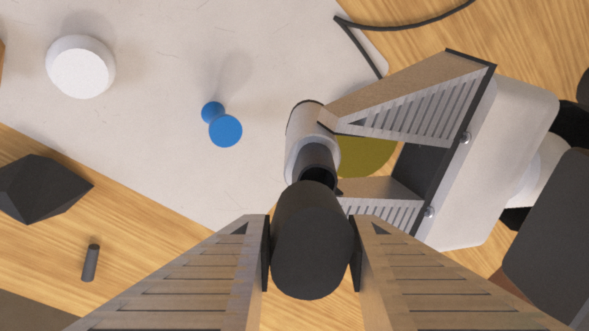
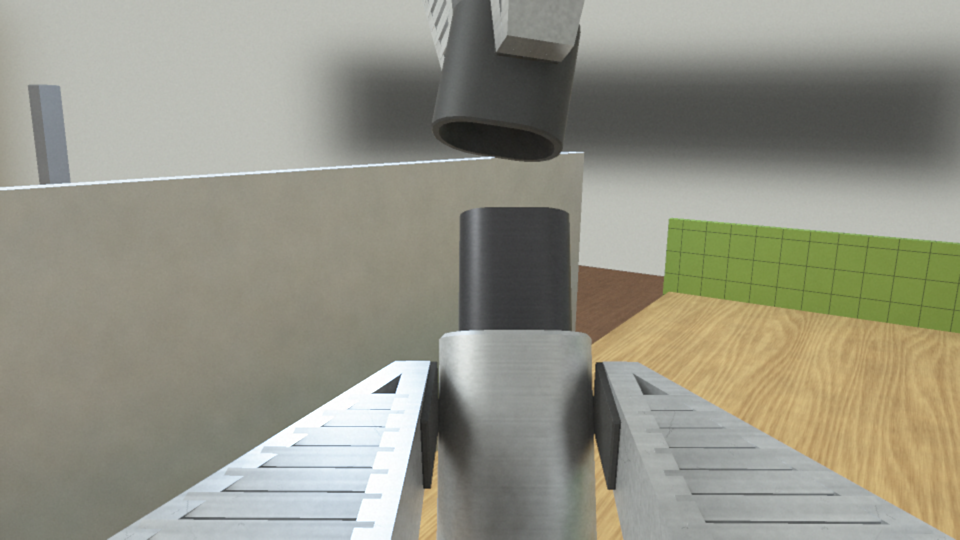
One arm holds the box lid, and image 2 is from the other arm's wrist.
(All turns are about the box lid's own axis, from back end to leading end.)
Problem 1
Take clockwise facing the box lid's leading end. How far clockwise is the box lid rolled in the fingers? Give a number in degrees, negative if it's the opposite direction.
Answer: -17
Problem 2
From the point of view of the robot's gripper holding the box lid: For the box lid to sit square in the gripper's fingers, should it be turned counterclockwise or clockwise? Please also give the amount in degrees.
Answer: 17° counterclockwise
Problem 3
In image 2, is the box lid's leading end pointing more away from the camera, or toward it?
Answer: Toward
